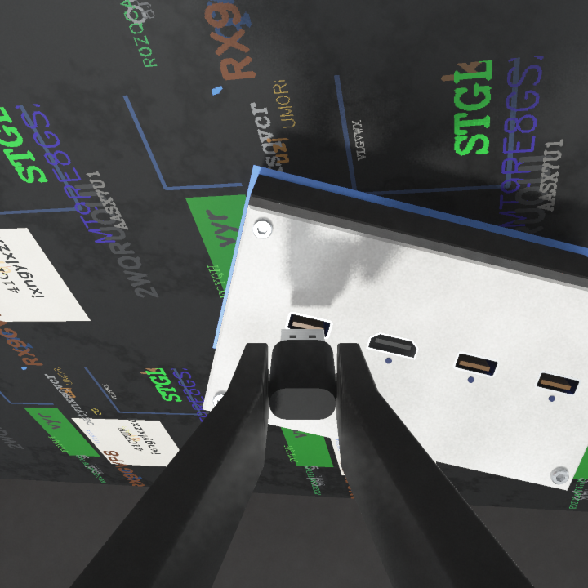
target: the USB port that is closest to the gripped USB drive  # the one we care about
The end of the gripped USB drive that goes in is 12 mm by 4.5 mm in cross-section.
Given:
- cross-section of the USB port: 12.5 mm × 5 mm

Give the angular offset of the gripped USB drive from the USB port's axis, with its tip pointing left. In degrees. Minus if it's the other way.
0.0
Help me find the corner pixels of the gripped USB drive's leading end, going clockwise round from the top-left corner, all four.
(281, 328), (324, 328), (323, 343), (281, 343)
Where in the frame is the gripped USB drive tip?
(302, 336)
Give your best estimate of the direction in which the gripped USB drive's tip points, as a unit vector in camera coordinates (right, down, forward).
[0.01, -0.33, 0.94]
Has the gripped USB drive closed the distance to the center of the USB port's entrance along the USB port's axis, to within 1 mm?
No
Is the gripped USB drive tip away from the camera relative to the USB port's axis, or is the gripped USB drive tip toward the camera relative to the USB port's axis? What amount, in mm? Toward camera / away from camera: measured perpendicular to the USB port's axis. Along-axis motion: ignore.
3 mm toward
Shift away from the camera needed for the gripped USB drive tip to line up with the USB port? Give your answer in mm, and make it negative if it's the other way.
3
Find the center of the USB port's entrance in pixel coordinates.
(308, 325)
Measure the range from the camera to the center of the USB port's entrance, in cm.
19.8 cm
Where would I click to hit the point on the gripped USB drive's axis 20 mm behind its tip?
(302, 367)
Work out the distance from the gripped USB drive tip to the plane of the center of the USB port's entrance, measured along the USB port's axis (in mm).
14
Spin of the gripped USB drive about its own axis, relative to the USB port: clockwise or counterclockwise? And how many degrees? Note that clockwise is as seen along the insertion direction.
14.0° counterclockwise
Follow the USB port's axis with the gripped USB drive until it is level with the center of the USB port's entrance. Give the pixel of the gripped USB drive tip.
(302, 317)
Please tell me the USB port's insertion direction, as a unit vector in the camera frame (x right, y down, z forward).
[0.01, -0.33, 0.94]
